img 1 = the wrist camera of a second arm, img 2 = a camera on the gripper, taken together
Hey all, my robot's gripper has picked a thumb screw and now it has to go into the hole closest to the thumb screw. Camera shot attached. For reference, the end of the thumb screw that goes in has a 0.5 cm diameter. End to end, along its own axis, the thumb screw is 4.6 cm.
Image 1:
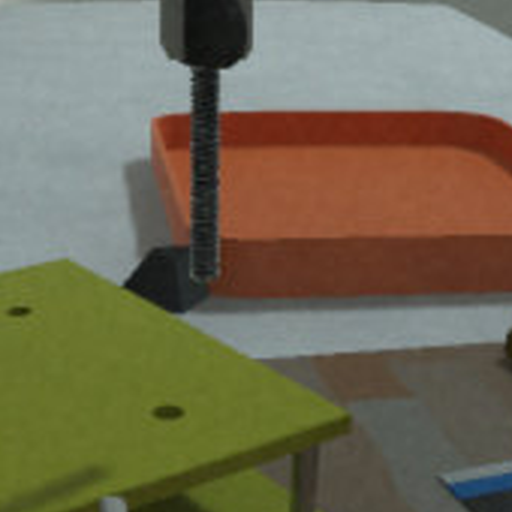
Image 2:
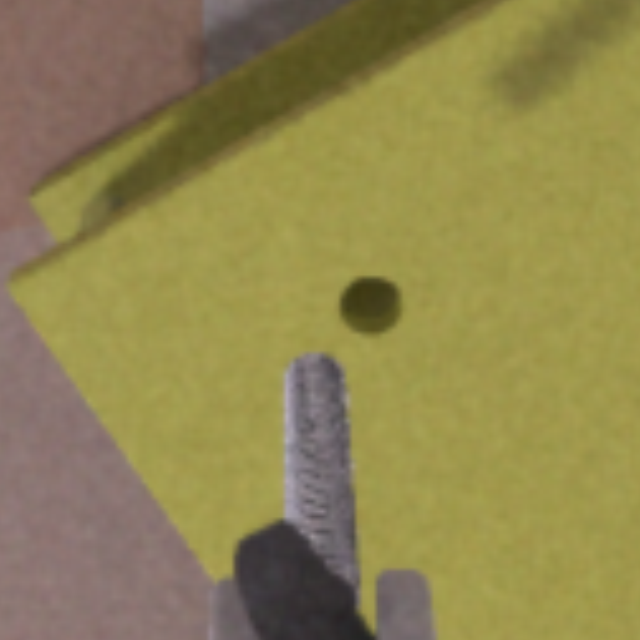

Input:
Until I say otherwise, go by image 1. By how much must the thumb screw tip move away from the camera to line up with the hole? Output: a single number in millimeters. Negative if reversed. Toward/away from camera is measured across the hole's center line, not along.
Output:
4.0

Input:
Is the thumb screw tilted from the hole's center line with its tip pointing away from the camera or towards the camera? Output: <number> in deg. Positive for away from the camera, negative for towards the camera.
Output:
-1

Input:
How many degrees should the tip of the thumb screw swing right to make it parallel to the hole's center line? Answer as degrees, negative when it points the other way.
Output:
1

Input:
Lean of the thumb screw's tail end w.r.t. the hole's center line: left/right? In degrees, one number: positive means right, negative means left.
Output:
1

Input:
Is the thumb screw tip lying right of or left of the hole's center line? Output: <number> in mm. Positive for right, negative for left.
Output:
6.1

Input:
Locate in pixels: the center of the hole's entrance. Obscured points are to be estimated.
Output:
[168, 412]

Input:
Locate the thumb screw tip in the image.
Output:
[204, 277]

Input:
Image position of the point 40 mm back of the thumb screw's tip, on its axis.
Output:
[205, 28]

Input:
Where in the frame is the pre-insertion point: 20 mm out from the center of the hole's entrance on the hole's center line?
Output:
[167, 305]

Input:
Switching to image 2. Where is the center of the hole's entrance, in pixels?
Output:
[371, 305]

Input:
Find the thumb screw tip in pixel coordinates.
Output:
[315, 379]

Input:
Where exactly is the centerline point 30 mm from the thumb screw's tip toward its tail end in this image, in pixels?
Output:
[322, 568]

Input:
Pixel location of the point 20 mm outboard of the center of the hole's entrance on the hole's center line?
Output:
[384, 396]

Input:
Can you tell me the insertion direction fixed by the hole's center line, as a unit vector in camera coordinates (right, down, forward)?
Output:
[-0.06, -0.39, 0.92]

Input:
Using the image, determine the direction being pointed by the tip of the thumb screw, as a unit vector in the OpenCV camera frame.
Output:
[-0.04, -0.41, 0.91]

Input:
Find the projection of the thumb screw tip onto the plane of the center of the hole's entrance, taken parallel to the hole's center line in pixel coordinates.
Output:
[305, 260]

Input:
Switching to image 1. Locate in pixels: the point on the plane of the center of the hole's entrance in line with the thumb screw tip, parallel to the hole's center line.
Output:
[203, 423]

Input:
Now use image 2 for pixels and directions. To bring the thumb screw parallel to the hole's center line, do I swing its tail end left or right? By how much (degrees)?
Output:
right, 1 degree
